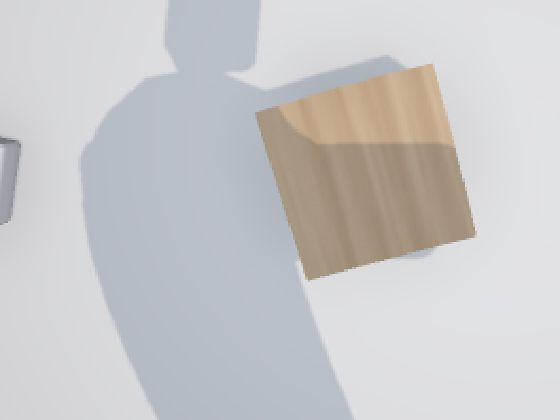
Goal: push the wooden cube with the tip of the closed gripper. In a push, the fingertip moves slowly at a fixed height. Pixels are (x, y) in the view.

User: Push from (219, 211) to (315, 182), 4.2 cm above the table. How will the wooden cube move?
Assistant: It slides along with almost no turn.
